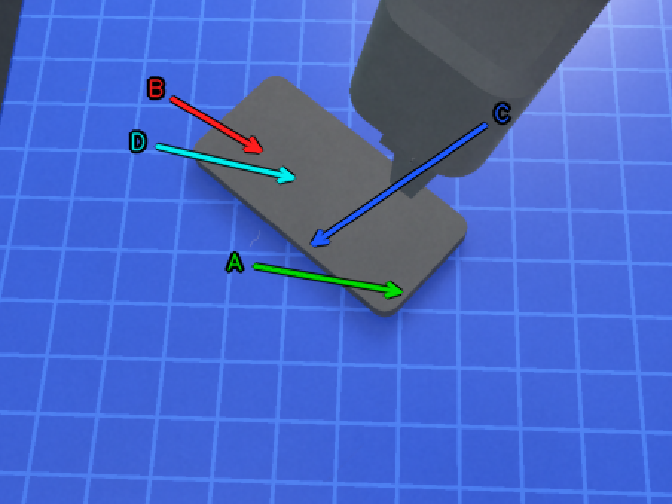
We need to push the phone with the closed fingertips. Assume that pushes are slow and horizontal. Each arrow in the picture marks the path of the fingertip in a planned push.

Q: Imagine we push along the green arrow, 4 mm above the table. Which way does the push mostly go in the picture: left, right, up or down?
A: right

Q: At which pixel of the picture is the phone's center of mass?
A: (327, 190)

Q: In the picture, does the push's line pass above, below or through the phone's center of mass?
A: Below it

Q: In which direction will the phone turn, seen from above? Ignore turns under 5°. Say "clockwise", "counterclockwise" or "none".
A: counterclockwise
